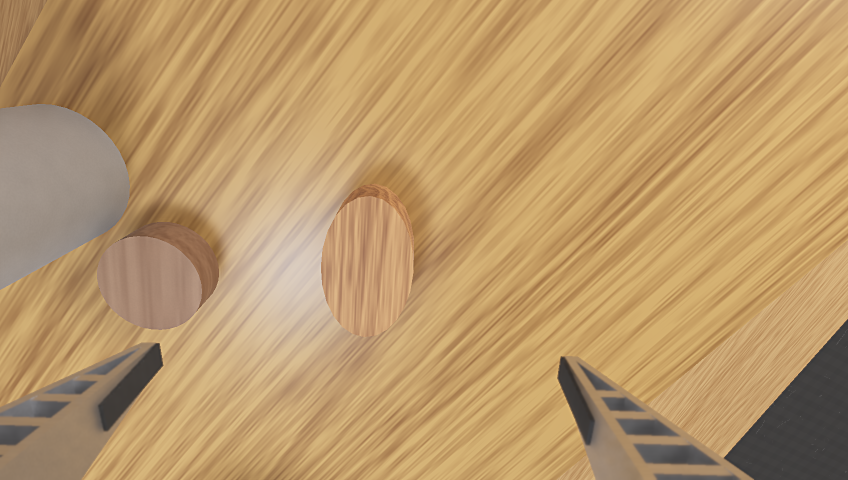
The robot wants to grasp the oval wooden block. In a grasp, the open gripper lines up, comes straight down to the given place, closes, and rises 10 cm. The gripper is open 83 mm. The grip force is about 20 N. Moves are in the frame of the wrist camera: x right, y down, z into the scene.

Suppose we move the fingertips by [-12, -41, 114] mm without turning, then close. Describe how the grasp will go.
The fingers miss it, and close on air.

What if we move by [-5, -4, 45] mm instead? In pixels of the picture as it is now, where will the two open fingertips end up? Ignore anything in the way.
[225, 305] and [502, 314]

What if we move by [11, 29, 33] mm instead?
[265, 432] and [565, 441]

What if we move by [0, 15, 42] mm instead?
[237, 371] and [520, 380]

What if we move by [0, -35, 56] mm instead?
[254, 204] and [511, 214]

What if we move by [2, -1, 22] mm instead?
[215, 328] and [542, 339]
